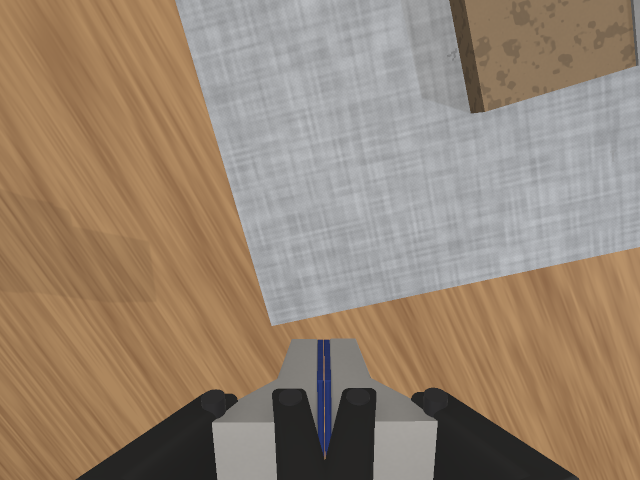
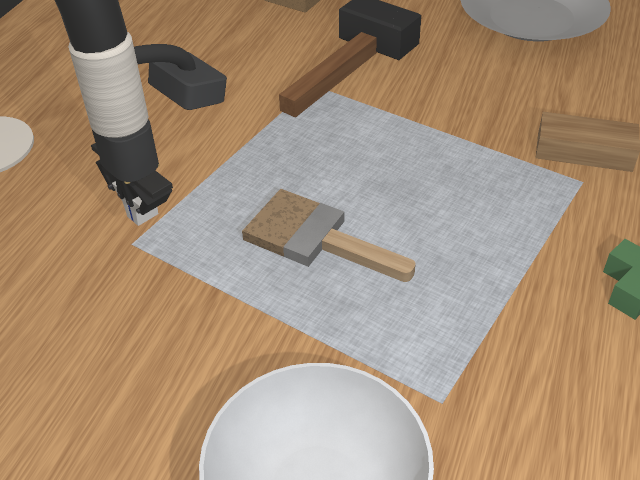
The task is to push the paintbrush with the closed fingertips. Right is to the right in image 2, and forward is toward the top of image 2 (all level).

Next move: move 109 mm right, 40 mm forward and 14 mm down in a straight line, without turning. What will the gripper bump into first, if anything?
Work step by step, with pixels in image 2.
Path of the gripper's tip: [142, 215] to [268, 195]
Height above the table: 45 mm to 30 mm
Nothing is in the way.
Answer: Nothing
